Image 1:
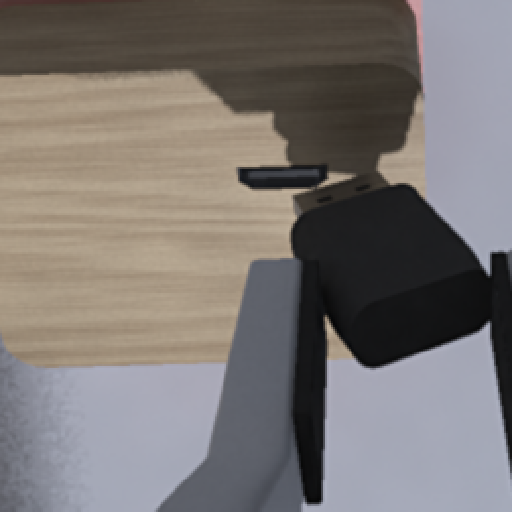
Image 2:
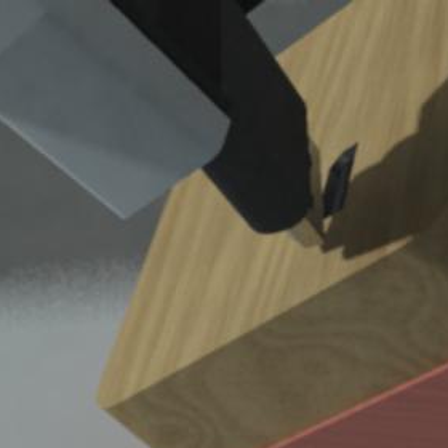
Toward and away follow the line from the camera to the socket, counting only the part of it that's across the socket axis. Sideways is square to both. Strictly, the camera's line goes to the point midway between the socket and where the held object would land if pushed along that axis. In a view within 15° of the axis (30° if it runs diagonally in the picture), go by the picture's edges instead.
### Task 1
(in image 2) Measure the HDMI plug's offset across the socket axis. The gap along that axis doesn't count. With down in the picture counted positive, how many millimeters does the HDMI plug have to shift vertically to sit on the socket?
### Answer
-4.5 mm

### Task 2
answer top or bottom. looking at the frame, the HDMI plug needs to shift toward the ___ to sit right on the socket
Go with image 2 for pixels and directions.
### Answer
top

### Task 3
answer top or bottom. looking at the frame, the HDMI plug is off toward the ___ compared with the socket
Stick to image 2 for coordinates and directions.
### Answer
bottom

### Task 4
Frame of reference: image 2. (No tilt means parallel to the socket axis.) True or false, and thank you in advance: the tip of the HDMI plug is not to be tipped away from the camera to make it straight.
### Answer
True

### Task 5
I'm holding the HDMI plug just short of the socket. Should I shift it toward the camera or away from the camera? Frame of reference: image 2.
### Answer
I should shift it away from the camera.

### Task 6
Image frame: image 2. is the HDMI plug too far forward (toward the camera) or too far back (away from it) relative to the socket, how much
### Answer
too far forward, 7.5 mm

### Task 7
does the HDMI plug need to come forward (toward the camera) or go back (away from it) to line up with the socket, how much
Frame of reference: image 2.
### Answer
back, 7.5 mm
